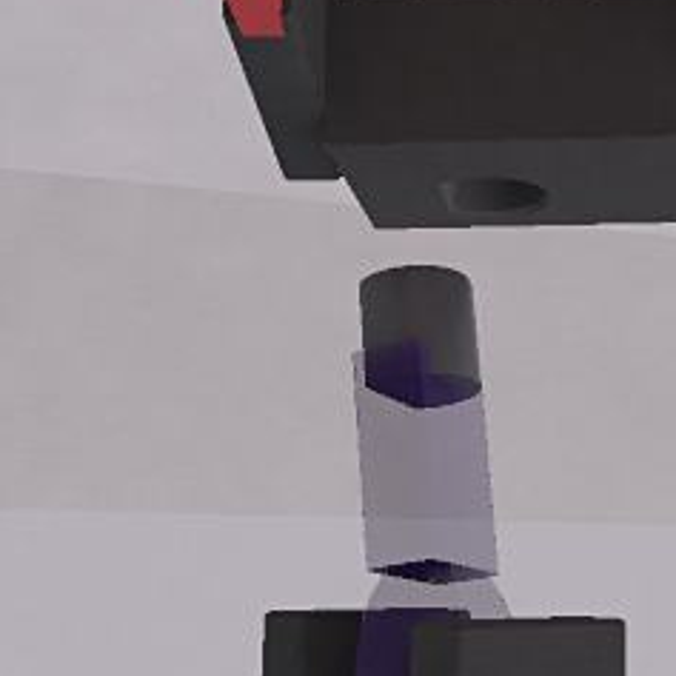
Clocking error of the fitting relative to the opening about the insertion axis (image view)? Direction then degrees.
CCW 20 deg
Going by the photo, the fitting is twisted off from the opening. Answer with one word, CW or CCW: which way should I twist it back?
CW
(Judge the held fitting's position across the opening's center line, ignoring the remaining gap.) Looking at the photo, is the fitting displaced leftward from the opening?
Yes
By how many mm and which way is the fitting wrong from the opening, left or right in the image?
8 mm left
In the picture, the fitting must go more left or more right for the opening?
More right
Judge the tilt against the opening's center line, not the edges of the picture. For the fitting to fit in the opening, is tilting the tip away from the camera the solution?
No
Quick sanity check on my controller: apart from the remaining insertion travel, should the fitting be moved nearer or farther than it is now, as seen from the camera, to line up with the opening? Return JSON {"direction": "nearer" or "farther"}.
{"direction": "farther"}
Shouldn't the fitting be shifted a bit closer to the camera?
No
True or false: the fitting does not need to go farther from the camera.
False
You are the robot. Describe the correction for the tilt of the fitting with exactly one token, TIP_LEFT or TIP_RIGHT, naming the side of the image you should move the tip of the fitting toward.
TIP_RIGHT
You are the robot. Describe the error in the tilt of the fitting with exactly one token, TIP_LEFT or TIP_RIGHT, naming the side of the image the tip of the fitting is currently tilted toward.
TIP_LEFT
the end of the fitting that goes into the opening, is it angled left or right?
left
